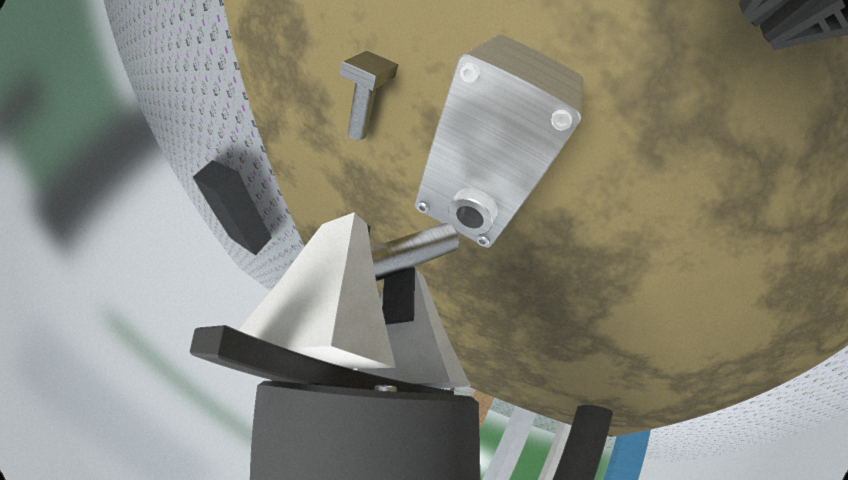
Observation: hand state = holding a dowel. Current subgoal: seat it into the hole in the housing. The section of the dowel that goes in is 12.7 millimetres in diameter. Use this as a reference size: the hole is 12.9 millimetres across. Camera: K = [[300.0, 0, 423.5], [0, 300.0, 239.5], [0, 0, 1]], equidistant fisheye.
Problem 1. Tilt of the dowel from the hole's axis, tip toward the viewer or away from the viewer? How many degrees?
5° away

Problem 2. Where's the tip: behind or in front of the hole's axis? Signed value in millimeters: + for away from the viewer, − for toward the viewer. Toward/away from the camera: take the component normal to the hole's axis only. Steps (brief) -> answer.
Tip at (452, 235), hole at (469, 217)
Gap along the axis ≈ 9.8 mm
Pushed straight in, it lands at (461, 220)
Its miss has a component of 7.1 px away from the viewer
Scale that way ≈ 1.5 px/mm
Offset = 7.1 / 1.5 = 4.7 mm
Answer: +4.7

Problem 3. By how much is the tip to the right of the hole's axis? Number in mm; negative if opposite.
-2.5

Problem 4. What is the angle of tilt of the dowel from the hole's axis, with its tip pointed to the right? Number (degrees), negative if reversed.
+32

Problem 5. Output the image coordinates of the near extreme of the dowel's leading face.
(456, 230)

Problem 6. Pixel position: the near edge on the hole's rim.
(474, 208)

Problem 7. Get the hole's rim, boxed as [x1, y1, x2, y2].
[456, 205, 483, 228]

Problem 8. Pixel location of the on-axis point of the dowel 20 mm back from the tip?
(413, 250)

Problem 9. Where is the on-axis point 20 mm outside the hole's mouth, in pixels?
(451, 250)

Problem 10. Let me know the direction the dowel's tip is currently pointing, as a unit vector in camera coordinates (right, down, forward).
[0.83, -0.29, 0.48]

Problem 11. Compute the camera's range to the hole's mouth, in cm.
13.1 cm

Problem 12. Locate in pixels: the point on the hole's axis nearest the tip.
(461, 232)
